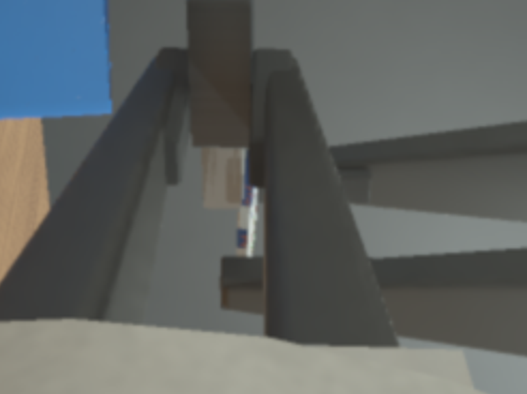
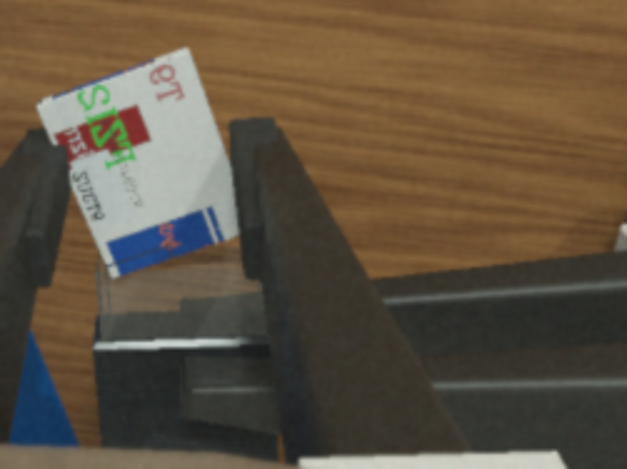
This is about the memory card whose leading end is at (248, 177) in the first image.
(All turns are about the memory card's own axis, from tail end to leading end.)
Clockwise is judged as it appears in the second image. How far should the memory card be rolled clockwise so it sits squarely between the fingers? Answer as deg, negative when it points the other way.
5

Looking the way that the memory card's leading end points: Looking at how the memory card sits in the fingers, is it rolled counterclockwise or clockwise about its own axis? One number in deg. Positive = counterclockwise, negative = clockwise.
5

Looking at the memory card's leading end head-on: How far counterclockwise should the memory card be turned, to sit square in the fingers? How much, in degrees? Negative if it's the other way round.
5
